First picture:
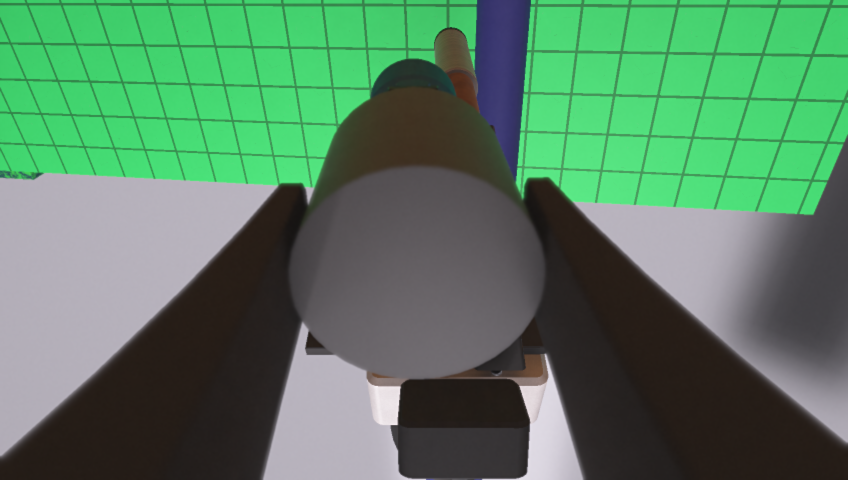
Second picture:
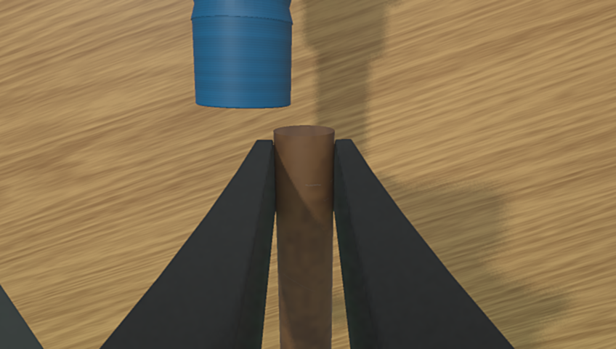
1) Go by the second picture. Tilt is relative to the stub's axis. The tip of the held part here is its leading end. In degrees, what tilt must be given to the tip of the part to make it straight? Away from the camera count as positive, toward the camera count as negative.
+2°
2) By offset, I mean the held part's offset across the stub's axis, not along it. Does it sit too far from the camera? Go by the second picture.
Yes.
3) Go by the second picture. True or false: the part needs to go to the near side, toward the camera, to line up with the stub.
True
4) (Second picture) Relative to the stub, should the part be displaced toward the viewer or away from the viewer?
Toward the viewer
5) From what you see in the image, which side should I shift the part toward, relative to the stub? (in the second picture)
The right
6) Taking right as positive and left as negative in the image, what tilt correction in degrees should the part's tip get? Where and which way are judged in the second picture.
2°
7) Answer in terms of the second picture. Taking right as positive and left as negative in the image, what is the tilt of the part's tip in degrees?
-2°
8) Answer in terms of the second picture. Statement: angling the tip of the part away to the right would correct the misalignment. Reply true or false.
true
